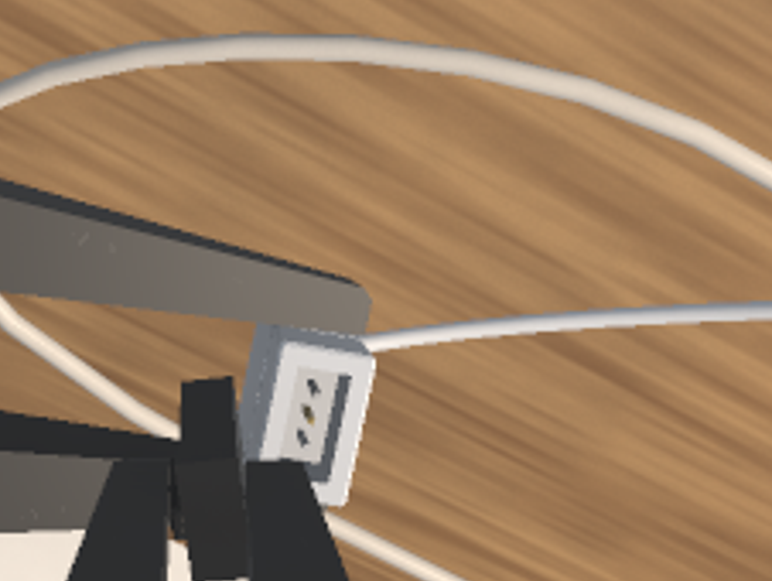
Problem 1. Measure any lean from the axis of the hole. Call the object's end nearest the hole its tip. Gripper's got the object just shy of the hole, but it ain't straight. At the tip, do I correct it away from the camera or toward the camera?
Away
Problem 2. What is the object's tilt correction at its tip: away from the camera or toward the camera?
The tip needs 12.0° away from the camera.
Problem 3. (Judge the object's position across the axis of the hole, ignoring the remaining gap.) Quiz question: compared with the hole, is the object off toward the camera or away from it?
Toward it
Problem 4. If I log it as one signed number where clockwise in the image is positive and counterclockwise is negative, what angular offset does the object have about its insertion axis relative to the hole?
-18.6°
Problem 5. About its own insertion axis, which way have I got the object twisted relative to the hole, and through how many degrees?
Counterclockwise, through 18.6 degrees.
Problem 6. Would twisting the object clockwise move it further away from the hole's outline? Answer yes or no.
No
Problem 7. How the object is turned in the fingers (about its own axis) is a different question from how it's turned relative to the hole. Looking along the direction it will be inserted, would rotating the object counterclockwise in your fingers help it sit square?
No
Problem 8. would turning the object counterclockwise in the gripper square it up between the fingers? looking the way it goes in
no
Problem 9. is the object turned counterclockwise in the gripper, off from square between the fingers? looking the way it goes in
yes
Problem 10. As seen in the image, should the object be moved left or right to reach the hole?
Right
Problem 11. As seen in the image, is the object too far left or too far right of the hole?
Too far left
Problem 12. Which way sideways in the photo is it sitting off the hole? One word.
left
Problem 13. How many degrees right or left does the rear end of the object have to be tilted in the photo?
6.4° right.
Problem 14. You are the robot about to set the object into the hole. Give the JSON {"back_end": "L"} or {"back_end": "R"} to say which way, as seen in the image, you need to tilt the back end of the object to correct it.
{"back_end": "R"}
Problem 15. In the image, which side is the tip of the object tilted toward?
Right
